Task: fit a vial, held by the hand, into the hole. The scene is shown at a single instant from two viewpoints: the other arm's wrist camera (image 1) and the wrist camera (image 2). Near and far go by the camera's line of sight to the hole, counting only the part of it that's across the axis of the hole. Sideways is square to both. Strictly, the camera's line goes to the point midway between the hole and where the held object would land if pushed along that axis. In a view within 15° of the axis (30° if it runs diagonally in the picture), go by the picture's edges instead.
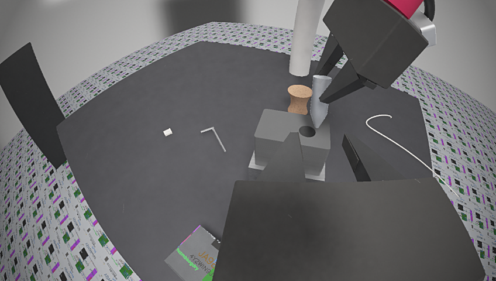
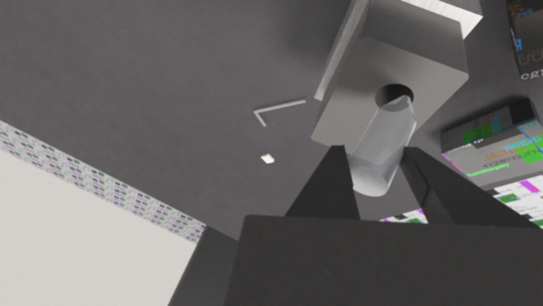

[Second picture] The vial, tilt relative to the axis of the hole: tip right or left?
Right

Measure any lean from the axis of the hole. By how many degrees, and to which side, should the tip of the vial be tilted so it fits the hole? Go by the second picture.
14° to the left

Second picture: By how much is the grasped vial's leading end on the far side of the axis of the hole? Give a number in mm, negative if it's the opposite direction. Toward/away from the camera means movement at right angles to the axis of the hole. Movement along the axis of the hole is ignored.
-8.3

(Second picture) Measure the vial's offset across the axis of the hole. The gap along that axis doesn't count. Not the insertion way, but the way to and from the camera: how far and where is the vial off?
8.3 mm too close to the camera
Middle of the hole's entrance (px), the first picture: [307, 131]
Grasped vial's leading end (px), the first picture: [316, 127]
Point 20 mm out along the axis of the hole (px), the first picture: [309, 119]
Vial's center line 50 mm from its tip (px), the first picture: [321, 88]
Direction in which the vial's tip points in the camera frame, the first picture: [0.02, 0.86, 0.50]
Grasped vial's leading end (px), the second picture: [405, 99]
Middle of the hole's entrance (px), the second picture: [393, 98]
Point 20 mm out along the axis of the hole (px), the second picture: [391, 120]
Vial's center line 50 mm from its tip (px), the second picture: [374, 160]
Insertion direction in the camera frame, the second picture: [0.31, -0.77, 0.56]
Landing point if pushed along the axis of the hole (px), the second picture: [405, 87]
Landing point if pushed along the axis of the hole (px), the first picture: [314, 133]
